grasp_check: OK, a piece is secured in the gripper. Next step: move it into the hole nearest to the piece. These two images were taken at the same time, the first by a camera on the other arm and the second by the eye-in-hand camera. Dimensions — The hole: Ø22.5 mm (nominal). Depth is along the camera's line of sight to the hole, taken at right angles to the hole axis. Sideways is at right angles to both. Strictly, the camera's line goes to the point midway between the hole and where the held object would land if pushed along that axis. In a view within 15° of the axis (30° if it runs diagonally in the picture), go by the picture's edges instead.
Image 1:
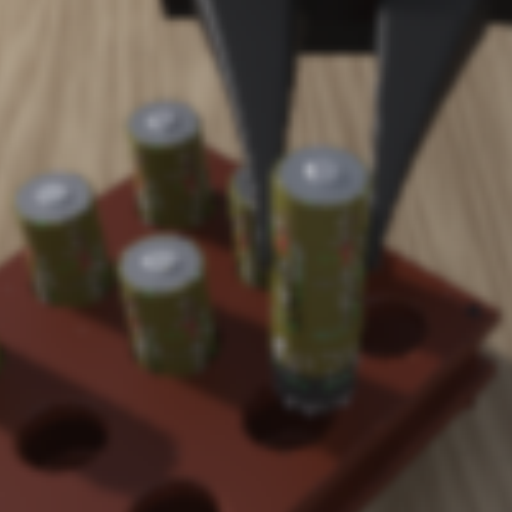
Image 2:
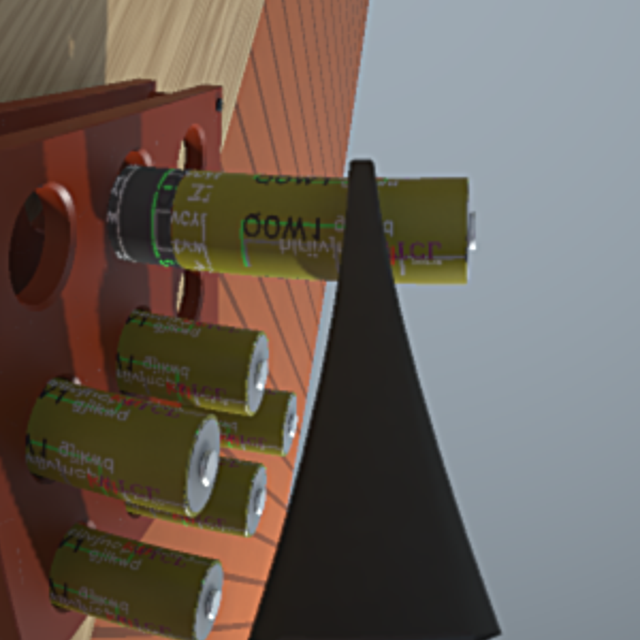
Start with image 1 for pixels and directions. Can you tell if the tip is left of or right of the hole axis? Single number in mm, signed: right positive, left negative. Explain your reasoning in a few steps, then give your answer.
Tip at (314, 381), hole at (287, 415)
Gap along the axis ≈ 3.6 mm
Pushed straight in, it lands at (315, 390)
Its miss has a component of 29.9 px right
Scale that way ≈ 3.9 px/mm
Offset = 29.9 / 3.9 = 7.7 mm
Final answer: 7.7
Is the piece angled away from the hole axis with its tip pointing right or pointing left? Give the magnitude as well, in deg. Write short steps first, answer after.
Tip at (314, 381)
50 mm back along its center line: (320, 240)
If it were straight, that would be at (304, 240)
The difference has a component of 16.3 px right
At about 4.36 px/mm, that's 16.3 / 4.36 = 3.7 mm
Its rear end leans asin(3.7 / 50) = 4° that way, so its tip points left
Final answer: Left, 4°
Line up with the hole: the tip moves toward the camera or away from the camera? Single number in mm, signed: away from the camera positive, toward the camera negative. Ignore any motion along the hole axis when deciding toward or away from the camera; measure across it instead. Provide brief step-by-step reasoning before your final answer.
Image 1: tip at (314, 381), hole at (287, 415)
Image 2: tip at (129, 212), hole at (134, 199)
Let g be the gap along the axis, d the offset away from image 1's camera, and s the offset to the right in image 1
s ≈ 7.7 mm
In image 1 it looks 7.9 mm out along the axis: 0.63 g + 0.77 d - 0.01 s = 7.9
In image 2 it looks -0.7 mm out along the axis: 0.92 g - 0.18 d - 0.35 s = -0.7
Solving: g = 3.6 mm, d = 7.4 mm
Final answer: -7.4
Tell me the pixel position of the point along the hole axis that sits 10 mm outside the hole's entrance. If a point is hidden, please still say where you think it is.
(285, 390)
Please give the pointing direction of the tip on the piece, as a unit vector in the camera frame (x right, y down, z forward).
[-0.11, 0.66, 0.74]
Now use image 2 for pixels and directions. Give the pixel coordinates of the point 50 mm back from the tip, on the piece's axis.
(364, 230)
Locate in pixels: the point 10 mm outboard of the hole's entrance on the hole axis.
(175, 205)
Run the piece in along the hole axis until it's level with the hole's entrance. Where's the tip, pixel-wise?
(114, 210)
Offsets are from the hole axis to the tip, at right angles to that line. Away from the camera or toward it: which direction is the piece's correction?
Away from the camera.
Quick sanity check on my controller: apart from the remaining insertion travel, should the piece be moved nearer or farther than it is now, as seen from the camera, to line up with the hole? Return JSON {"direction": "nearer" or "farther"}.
{"direction": "farther"}
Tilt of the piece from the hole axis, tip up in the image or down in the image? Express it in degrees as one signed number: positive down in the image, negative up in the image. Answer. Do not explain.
2
